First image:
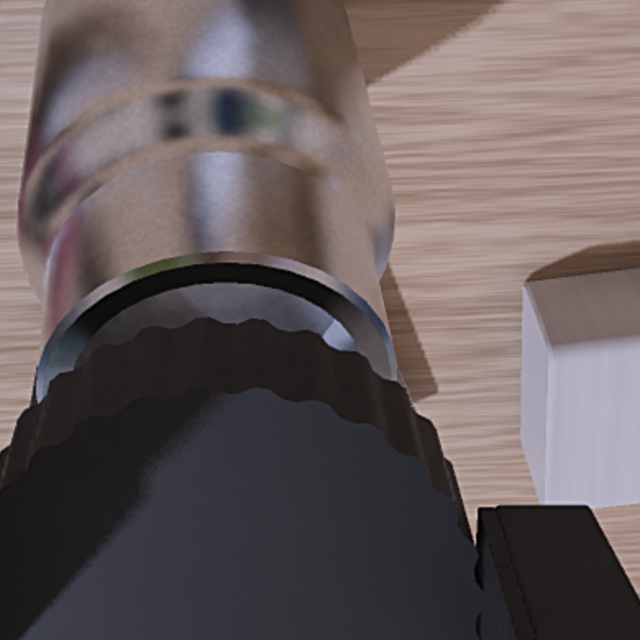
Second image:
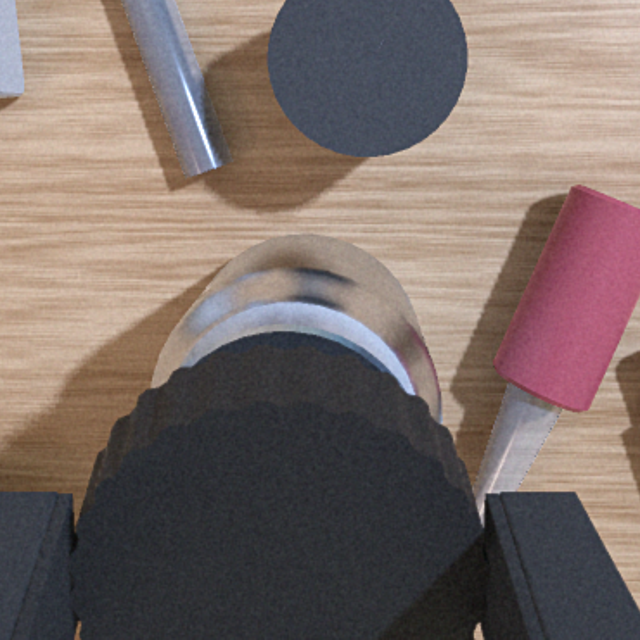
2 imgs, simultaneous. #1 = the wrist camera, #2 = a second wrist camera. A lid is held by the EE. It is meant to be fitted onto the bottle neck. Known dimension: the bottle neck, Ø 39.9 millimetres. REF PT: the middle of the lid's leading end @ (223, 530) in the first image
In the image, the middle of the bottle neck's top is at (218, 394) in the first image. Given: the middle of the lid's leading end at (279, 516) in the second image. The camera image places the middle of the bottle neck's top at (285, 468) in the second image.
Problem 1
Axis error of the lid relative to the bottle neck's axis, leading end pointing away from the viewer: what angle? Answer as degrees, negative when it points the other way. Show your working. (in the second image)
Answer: If it were straight, the lid would be seen about 21° from end-on
It's seen about 37° from end-on
Its rear end leans 37 - 21 = 16° away from the viewer, so its leading end points toward the viewer
Answer: -16

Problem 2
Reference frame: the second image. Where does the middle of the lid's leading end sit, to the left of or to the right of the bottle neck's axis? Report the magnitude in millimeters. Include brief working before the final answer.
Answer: Leading end at (279, 516), bottle neck at (285, 468)
Gap along the axis ≈ 17.5 mm
Pushed straight on, it lands at (287, 468)
Its miss has a component of 2.2 px to the right
Scale that way ≈ 7.25 px/mm
Offset = 2.2 / 7.25 = 0.3 mm
Answer: 0.3 mm right

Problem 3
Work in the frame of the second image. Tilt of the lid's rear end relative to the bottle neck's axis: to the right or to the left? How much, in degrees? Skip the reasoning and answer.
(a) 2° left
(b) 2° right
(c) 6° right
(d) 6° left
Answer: c
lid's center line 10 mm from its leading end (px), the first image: (223, 600)
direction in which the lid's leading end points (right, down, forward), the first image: [0.00, -0.28, 0.96]
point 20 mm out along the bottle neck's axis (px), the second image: (275, 525)
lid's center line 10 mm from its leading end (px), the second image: (279, 573)
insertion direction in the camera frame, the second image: [0.06, -0.01, 1.00]
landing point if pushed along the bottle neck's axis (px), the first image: (215, 395)

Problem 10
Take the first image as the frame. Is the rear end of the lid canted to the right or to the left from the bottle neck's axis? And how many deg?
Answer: 3° left

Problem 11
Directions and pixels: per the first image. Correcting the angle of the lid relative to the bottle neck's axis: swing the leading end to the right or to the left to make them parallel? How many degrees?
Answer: 3° left
